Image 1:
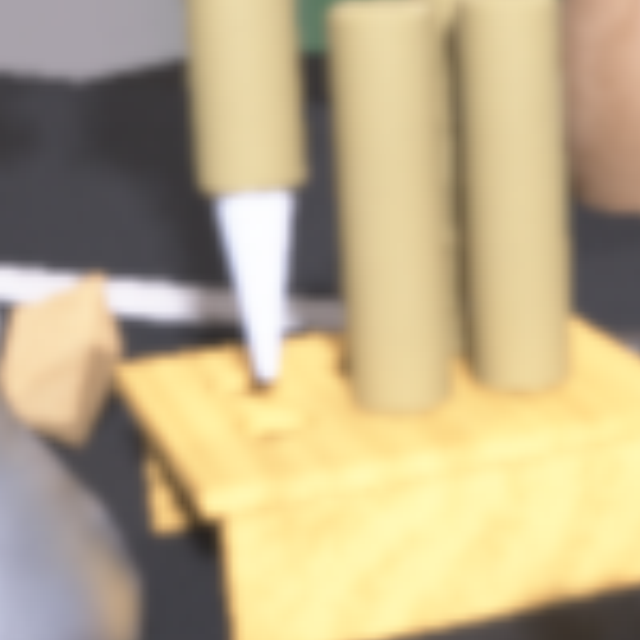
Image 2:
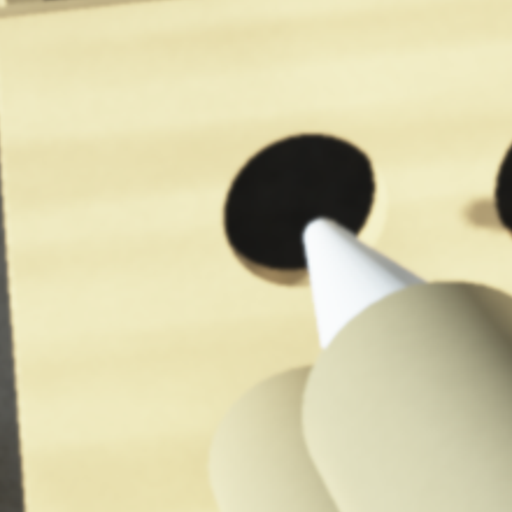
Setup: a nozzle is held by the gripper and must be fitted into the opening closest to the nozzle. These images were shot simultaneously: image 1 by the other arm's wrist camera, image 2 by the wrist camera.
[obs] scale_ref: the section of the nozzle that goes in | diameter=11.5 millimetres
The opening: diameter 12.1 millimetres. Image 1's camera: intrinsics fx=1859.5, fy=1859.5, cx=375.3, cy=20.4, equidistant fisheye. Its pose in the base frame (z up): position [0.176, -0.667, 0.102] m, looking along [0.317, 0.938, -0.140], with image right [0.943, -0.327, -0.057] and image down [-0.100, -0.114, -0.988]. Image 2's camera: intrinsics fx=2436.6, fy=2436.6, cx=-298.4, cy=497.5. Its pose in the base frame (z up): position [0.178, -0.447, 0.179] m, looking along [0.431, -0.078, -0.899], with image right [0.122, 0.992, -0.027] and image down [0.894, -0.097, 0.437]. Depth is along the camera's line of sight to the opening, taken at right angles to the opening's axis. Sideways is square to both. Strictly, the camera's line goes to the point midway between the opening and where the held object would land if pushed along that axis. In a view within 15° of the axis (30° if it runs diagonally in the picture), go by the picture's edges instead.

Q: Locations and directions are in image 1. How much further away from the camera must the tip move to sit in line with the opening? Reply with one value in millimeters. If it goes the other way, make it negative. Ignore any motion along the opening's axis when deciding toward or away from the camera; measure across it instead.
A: 0.5

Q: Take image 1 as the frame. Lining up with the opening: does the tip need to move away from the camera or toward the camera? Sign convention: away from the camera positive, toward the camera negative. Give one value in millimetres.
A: 0.5

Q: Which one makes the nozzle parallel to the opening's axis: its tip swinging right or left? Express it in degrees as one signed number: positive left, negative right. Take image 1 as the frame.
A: 0

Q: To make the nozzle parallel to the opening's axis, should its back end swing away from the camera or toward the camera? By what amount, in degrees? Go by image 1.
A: toward, 1 deg
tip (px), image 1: (267, 374)
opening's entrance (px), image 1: (277, 423)
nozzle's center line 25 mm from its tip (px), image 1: (254, 209)
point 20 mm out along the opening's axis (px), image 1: (267, 294)
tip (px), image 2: (322, 235)
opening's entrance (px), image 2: (304, 211)
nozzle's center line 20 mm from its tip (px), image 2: (393, 342)
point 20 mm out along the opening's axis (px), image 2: (363, 310)
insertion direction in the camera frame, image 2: [0.03, -0.44, 0.90]
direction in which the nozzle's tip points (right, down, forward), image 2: [0.00, -0.44, 0.90]
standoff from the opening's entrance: 7.9 mm
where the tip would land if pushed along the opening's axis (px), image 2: (300, 198)
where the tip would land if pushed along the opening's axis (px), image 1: (271, 424)

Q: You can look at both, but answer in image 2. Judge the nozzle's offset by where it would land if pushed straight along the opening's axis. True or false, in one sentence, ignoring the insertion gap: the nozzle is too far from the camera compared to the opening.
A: False, it is not too far from the camera.

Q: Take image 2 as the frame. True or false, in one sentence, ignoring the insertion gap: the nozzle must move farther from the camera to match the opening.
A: True, it must move farther from the camera.

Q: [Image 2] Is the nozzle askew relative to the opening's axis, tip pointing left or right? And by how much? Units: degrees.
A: left, 1 deg

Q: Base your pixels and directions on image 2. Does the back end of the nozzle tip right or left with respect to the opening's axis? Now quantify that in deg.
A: right, 1 deg
